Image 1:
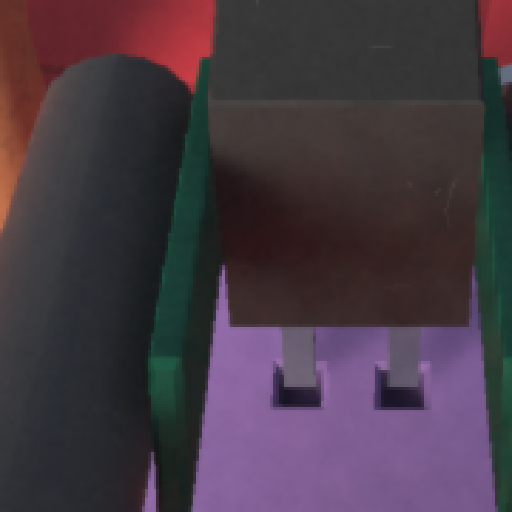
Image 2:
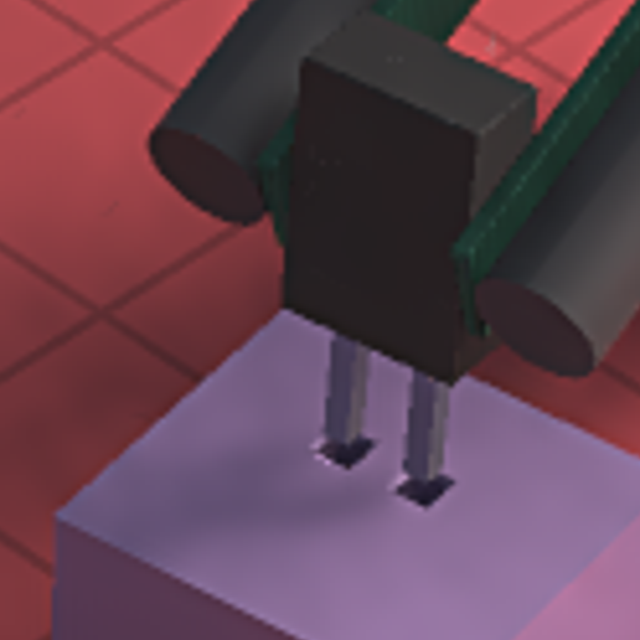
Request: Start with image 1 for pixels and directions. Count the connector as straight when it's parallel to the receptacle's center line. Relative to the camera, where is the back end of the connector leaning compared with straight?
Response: Toward the camera

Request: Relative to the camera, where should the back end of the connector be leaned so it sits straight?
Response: Away from the camera

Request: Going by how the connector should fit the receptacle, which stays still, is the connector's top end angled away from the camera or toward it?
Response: The top end is angled 4 degrees toward the camera.
